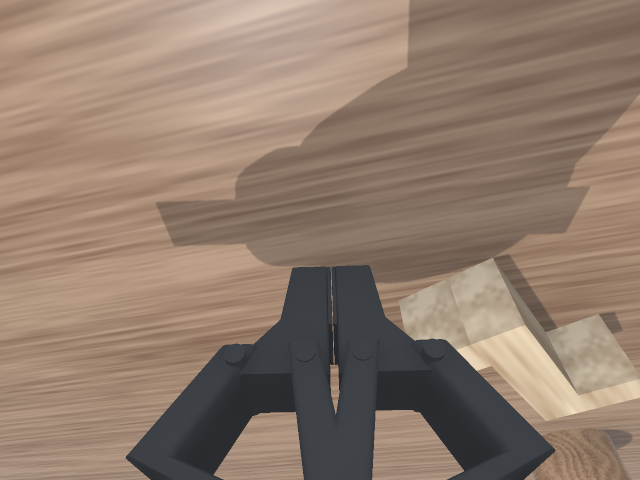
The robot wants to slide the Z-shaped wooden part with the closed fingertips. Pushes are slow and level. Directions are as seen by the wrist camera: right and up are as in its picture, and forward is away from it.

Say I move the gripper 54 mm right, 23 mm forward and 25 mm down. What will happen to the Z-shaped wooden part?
It slides along with almost no turn.

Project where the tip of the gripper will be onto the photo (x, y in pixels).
(483, 351)

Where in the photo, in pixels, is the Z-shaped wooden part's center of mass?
(521, 347)

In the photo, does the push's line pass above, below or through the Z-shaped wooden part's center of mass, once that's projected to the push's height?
Through it
